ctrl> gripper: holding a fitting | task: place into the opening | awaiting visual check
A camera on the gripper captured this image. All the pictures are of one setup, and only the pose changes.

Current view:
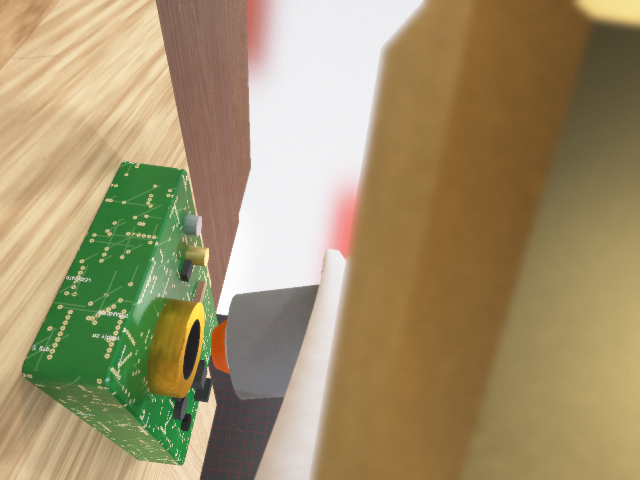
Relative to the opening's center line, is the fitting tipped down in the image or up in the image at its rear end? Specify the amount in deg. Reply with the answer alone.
11.9 deg up
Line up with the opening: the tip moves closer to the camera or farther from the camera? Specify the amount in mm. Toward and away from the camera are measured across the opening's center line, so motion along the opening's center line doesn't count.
2.7 mm farther
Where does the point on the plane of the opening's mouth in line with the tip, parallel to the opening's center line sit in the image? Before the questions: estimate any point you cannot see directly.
(190, 344)
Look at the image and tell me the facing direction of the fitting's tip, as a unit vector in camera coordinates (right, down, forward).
[-0.99, 0.10, 0.06]

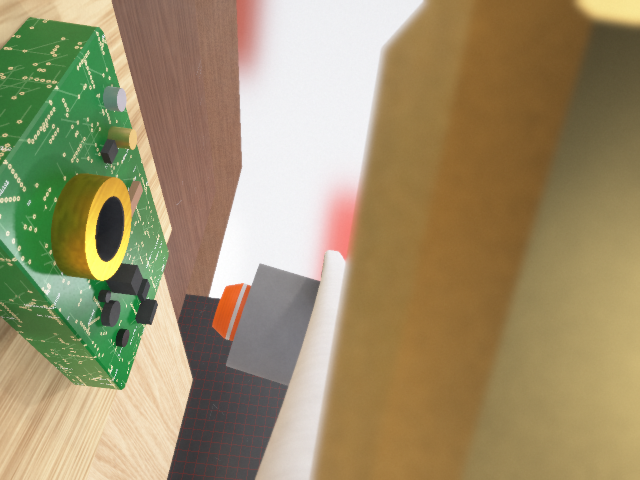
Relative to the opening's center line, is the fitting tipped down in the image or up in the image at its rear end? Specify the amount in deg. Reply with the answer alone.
10.3 deg down
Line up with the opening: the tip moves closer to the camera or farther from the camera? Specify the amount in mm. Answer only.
5.2 mm closer
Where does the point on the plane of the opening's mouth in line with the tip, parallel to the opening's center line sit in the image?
(109, 292)
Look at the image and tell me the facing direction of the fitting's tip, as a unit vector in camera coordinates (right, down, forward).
[-0.95, -0.31, -0.09]

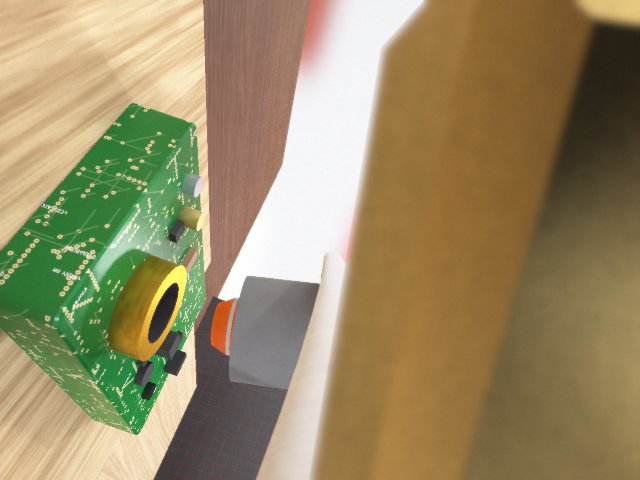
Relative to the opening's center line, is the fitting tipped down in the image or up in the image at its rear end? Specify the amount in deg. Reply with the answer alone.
11.6 deg up
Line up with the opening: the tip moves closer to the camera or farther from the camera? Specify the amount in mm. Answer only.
2.6 mm closer
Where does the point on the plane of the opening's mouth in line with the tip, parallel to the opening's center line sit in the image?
(169, 307)
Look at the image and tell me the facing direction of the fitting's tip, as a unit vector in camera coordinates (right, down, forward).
[-0.99, -0.13, -0.02]

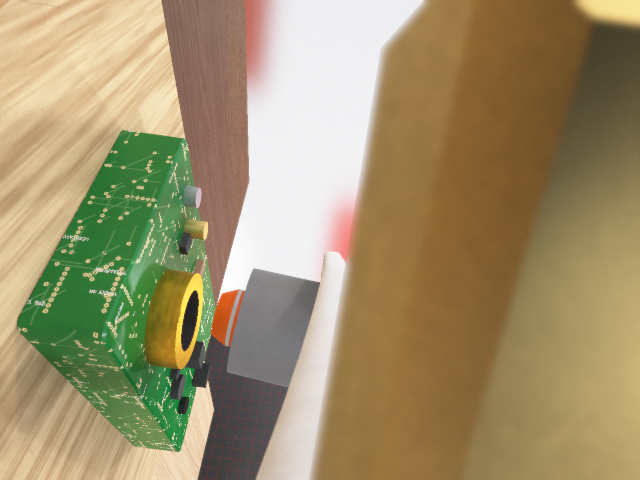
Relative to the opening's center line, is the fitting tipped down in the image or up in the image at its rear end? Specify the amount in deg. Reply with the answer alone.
5.4 deg down
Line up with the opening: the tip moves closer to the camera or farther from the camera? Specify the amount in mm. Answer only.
4.2 mm farther
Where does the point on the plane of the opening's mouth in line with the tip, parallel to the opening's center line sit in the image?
(188, 309)
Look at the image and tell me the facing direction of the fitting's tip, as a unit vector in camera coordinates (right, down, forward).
[-0.97, -0.23, -0.05]

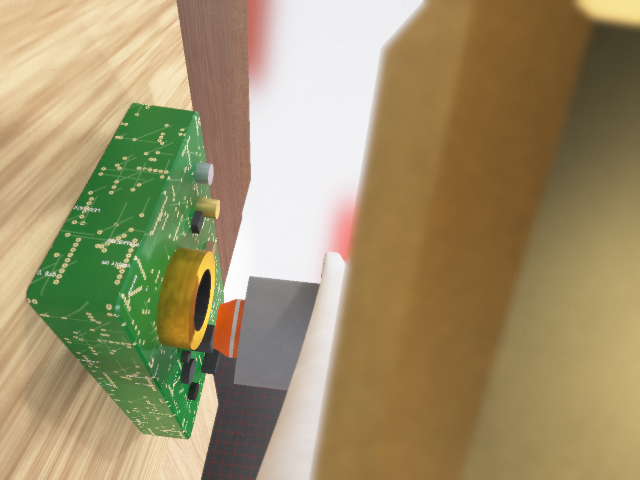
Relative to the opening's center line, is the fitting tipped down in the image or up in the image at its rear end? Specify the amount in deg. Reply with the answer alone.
0.8 deg up
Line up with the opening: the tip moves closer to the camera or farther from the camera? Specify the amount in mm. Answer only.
0.5 mm farther
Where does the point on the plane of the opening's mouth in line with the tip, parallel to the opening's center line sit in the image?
(198, 323)
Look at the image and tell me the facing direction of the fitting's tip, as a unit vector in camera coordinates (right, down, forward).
[-0.98, -0.14, -0.11]
